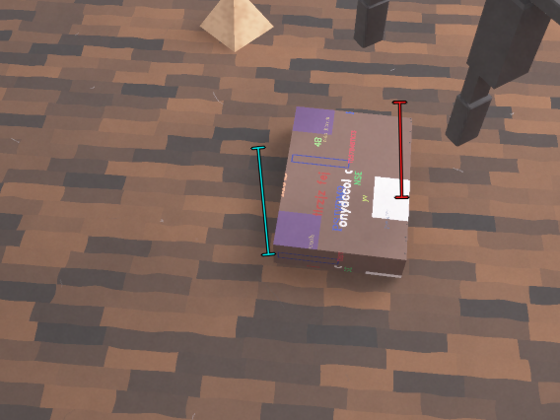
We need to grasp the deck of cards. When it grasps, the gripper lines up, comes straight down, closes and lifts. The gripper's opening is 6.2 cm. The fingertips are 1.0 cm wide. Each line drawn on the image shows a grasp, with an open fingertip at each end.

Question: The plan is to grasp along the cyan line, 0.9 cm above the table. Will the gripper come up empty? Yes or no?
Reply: Yes
